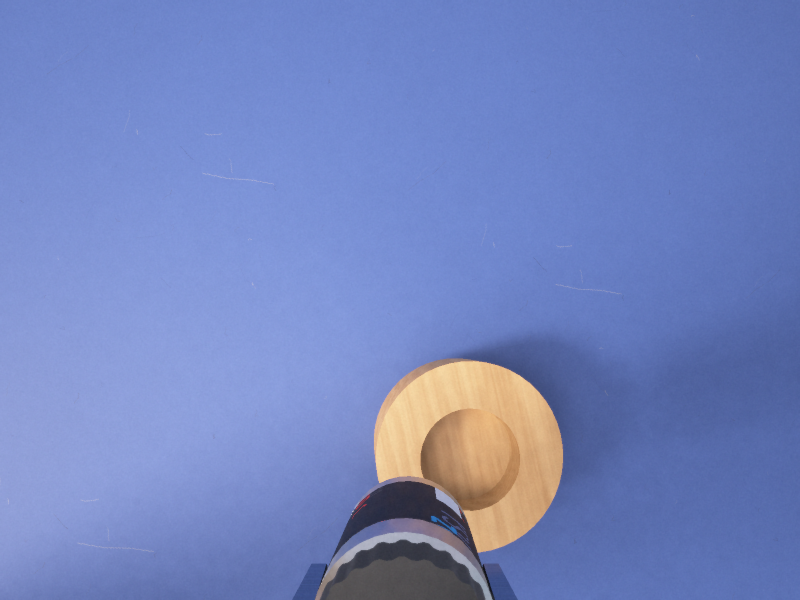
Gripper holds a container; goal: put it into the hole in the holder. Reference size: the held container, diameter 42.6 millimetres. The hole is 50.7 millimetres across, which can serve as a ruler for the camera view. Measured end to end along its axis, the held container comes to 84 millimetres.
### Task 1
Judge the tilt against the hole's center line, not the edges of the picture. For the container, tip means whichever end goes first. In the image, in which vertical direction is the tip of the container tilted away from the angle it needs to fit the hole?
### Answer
Down
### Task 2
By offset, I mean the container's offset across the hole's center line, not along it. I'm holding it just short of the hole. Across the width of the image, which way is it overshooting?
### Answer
To the left.
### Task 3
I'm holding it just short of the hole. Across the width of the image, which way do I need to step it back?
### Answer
To the right.
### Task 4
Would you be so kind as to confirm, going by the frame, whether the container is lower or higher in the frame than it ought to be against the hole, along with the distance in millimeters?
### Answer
Lower, 8.5 mm
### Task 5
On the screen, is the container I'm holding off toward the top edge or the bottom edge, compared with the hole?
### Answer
bottom
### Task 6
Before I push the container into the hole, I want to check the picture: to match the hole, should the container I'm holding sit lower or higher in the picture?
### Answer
higher
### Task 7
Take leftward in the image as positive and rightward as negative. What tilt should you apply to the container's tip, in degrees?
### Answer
5°
